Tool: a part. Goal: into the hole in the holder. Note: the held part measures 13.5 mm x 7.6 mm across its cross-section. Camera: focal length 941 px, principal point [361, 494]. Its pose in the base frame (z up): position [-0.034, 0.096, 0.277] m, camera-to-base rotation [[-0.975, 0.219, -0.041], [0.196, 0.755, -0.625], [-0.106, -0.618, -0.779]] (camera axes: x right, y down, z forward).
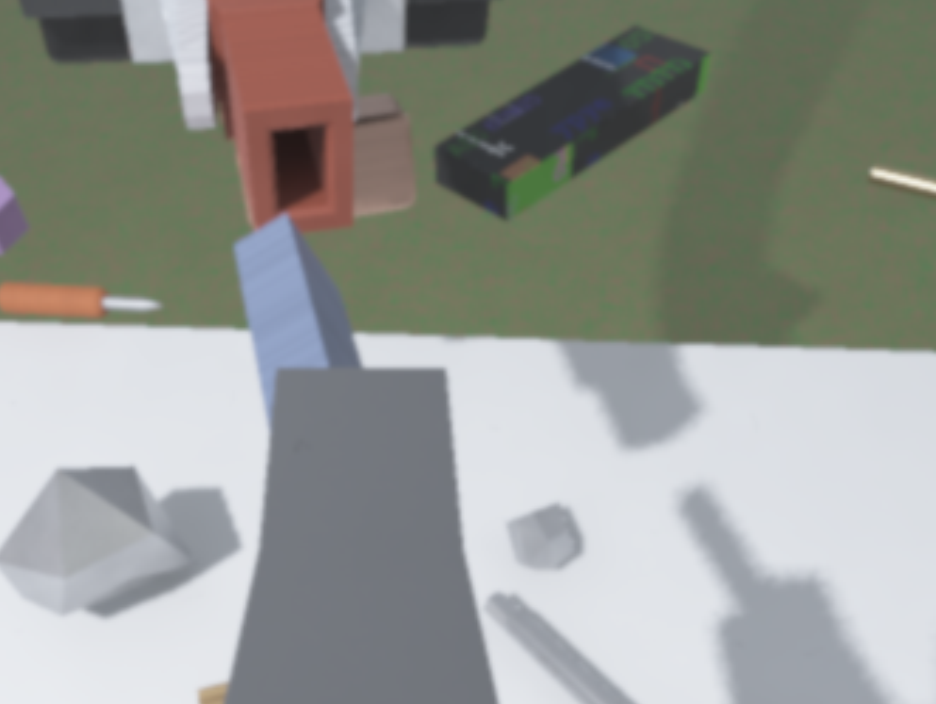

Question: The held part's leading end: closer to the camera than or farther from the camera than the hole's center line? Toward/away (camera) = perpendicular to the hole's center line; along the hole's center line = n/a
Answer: Closer
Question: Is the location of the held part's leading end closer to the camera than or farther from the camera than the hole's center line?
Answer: Closer
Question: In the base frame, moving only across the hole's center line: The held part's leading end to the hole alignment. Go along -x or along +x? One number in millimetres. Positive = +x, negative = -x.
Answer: -6
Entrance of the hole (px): [302, 172]
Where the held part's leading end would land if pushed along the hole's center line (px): [258, 146]
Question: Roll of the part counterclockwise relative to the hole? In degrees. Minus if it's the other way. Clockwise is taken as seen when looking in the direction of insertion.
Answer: 27
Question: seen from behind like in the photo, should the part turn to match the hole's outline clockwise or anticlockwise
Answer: clockwise
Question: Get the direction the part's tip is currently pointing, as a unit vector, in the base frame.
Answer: [0.00, -1.00, -0.08]
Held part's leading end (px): [288, 266]
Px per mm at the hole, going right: 6.7
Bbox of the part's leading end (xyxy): [233, 211, 339, 317]
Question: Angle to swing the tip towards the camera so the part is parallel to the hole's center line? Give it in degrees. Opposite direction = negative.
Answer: 6
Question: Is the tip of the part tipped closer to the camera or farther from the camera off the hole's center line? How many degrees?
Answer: 6 degrees farther
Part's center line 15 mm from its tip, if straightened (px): [307, 347]
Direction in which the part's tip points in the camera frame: [-0.19, -0.71, 0.68]
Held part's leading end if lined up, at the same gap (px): [336, 292]
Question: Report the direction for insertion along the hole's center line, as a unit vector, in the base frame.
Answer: [0.00, -1.00, 0.03]
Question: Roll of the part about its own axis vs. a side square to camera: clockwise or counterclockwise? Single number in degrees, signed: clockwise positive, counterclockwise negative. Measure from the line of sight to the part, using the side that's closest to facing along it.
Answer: -19
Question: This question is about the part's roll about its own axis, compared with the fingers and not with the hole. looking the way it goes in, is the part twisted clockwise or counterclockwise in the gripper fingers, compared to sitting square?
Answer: counterclockwise
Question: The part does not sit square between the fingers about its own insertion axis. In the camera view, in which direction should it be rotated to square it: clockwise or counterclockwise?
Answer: Clockwise
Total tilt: 6 degrees
